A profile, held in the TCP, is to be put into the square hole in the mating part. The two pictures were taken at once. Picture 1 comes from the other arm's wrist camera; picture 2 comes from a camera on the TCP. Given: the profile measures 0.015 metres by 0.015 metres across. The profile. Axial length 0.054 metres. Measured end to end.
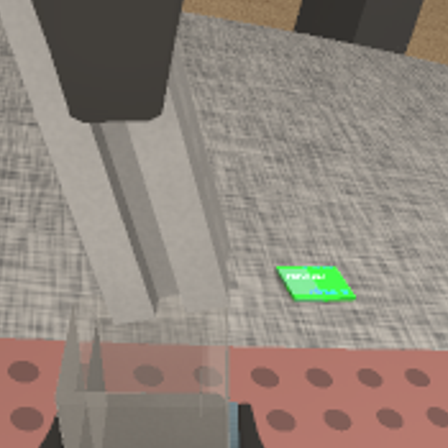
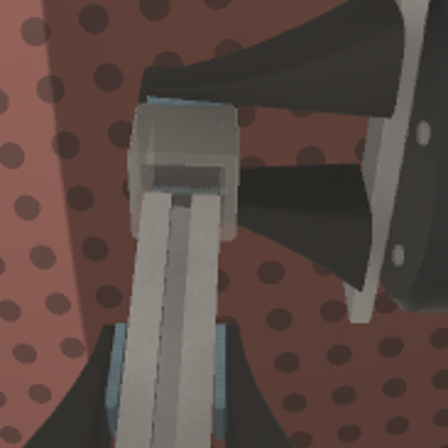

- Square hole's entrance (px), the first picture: (145, 347)
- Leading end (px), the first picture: (174, 280)
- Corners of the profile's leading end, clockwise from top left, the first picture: (126, 257), (229, 238), (229, 305), (114, 325)
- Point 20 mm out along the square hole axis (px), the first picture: (138, 231)
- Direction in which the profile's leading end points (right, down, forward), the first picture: [0.23, 0.79, 0.56]
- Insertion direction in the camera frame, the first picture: [0.00, 0.80, 0.60]
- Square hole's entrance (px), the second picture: (183, 198)
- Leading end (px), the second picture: (182, 217)
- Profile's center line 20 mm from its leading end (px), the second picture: (175, 301)
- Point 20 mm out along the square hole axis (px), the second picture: (179, 259)
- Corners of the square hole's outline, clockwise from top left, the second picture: (145, 167), (220, 169), (219, 227), (148, 226)
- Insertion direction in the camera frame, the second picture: [0.02, -0.62, 0.78]
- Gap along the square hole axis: 12.3 mm
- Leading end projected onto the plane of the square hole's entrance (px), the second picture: (184, 182)
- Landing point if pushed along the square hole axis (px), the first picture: (176, 349)
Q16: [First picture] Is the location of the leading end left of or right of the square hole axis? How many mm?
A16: Right, 4.4 mm
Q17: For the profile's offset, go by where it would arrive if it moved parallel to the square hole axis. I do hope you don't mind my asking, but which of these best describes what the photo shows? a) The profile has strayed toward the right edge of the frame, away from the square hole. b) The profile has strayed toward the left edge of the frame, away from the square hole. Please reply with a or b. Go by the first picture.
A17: a
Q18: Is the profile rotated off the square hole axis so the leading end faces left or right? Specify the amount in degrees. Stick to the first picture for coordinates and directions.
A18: Right, 13 degrees
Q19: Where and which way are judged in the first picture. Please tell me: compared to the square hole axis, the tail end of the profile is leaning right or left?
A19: Left
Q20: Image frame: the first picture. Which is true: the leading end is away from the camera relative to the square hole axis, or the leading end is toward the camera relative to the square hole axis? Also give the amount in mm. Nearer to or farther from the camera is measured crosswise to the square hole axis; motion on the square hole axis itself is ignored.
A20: Toward, 0.6 mm
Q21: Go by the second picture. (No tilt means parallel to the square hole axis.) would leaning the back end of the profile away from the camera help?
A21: no
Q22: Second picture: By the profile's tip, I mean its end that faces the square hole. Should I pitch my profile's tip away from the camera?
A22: Yes.
